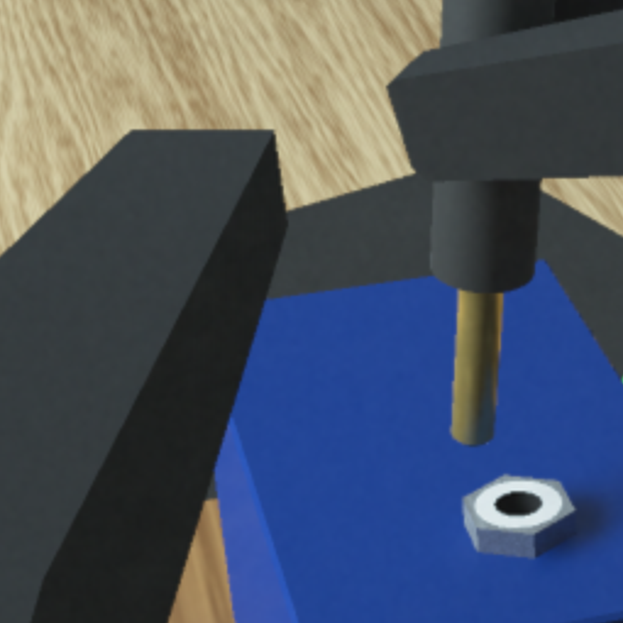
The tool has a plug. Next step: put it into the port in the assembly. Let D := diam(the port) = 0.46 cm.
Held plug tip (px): (472, 438)
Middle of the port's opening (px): (518, 504)
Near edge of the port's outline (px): (519, 517)
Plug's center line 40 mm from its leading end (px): (496, 35)
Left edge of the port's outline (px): (494, 505)
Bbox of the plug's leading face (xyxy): [457, 430, 487, 446]
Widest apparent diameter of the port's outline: 49 px
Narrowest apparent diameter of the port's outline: 26 px
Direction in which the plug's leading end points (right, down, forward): [-0.13, 0.84, 0.53]
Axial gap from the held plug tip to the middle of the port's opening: 6.7 mm
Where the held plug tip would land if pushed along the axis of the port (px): (476, 499)
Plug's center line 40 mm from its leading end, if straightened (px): (447, 26)
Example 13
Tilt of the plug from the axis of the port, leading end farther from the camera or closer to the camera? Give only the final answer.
Farther
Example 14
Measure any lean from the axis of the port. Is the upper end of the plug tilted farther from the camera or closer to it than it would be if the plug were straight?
closer
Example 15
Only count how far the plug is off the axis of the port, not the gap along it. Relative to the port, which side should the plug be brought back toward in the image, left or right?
Right
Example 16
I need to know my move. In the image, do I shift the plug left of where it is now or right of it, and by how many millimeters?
Right of it, 3.9 mm
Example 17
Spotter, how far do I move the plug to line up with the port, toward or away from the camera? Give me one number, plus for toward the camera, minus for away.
+1.2 mm
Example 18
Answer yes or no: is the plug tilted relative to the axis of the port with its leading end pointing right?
No
